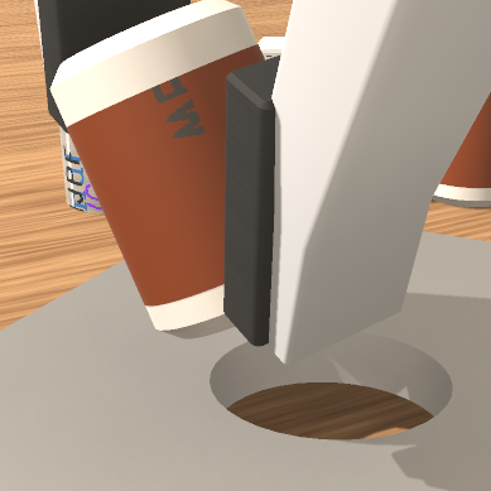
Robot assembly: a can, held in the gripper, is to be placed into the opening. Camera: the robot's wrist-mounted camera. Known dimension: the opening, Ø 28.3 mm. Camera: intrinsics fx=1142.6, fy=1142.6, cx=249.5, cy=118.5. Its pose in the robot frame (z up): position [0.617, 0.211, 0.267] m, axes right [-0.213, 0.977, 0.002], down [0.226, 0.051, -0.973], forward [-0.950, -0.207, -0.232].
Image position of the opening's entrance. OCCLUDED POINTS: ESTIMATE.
(330, 378)
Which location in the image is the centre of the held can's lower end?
(256, 300)
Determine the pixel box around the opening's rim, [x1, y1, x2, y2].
[210, 329, 451, 439]
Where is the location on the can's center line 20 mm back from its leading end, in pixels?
(184, 134)
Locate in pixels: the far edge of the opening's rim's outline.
(327, 329)
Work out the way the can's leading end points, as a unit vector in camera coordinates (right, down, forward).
[0.40, 0.92, 0.03]
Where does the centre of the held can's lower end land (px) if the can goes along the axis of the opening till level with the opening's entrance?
(256, 400)
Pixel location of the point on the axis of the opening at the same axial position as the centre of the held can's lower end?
(332, 282)
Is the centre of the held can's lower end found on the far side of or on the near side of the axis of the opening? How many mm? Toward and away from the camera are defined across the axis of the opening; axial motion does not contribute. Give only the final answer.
6 mm to the near side
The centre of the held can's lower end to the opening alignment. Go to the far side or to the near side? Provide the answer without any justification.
far side
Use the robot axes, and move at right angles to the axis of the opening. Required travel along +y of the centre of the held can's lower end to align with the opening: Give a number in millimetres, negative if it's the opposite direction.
+7
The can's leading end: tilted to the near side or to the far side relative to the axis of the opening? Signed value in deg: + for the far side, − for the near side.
-10.6
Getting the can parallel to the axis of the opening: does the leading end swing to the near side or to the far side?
far side
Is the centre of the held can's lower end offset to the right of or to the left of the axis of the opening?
left
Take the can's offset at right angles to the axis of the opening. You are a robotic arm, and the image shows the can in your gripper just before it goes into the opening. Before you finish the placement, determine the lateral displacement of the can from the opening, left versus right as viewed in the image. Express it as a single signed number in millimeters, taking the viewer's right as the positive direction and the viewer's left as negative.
-8 mm
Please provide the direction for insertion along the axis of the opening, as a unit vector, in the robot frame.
[0.00, 0.00, -1.00]
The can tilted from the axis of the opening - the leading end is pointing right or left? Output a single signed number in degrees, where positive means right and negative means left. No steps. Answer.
+24.1
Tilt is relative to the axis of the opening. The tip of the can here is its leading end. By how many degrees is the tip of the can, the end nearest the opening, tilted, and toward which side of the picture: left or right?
24.1° to the right
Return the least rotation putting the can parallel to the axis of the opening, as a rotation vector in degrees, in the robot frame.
[-26, 6, 0]
